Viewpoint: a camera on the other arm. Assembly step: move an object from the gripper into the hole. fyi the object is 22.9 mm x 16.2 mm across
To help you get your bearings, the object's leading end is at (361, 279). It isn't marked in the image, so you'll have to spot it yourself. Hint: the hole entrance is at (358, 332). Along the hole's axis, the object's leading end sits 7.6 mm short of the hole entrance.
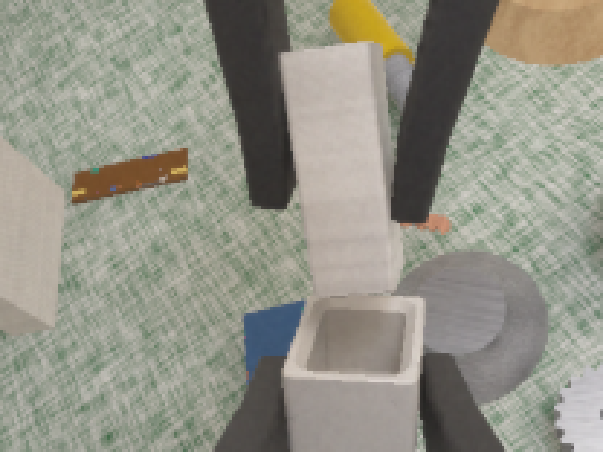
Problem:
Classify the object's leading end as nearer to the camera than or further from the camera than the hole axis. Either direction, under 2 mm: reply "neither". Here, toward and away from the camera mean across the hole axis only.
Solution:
further

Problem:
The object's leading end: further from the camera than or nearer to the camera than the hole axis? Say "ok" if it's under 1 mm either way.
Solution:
further

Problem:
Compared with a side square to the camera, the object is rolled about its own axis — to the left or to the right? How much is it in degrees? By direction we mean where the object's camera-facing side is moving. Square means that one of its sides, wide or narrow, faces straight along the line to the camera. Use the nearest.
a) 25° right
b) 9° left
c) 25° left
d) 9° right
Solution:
b

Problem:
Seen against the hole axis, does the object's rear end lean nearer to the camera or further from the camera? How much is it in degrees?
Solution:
13° further

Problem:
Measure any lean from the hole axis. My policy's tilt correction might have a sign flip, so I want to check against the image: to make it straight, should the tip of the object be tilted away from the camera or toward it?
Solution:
The tip should be tilted away from the camera.

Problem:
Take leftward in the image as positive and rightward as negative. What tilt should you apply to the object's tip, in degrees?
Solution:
6°

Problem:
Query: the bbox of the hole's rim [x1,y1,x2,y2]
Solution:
[302, 300, 407, 370]

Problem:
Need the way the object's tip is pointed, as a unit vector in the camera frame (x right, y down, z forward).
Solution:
[0.12, 0.93, 0.35]

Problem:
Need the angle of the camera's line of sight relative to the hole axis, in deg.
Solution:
58

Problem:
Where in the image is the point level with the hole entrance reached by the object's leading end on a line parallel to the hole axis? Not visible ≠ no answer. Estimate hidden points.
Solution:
(362, 311)

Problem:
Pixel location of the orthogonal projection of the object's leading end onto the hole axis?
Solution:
(357, 299)
